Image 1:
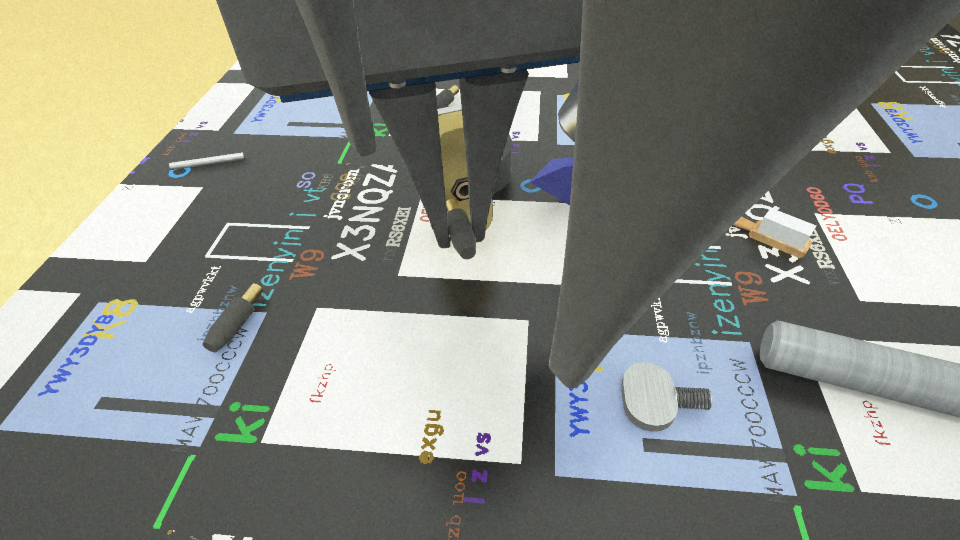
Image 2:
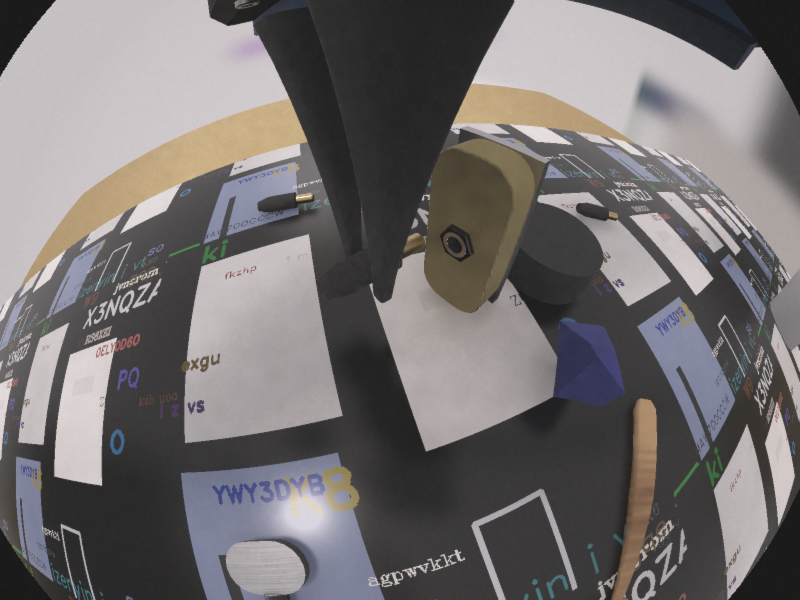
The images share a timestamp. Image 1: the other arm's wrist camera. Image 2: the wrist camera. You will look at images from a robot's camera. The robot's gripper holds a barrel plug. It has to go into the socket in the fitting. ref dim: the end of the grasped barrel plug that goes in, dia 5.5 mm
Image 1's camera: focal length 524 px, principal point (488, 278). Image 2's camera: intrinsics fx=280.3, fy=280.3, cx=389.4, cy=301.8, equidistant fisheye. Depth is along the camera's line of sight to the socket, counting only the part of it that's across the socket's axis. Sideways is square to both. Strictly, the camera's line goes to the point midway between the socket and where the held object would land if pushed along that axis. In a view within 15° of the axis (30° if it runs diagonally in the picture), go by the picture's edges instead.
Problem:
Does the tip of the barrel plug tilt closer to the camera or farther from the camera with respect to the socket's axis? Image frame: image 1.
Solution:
farther

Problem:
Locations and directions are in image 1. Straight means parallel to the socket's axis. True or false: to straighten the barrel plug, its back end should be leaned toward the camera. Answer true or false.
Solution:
false

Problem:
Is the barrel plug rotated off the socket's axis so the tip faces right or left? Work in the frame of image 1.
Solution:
right

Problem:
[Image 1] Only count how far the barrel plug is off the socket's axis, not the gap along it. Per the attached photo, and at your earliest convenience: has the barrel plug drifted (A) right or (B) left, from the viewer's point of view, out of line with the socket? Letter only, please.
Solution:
B

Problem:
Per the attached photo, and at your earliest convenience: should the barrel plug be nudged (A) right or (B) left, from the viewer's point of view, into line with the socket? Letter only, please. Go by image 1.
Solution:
A
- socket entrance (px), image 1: (465, 190)
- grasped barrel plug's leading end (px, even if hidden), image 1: (451, 202)
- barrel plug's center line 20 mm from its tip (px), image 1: (460, 230)
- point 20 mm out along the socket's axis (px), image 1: (480, 216)
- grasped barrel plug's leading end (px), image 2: (420, 240)
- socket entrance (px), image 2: (454, 245)
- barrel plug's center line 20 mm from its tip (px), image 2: (367, 266)
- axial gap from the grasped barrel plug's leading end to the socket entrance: 5.9 mm
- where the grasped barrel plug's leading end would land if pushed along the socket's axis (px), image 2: (433, 231)
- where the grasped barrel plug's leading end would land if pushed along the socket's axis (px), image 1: (446, 195)

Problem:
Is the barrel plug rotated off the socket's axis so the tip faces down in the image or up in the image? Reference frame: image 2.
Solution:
down
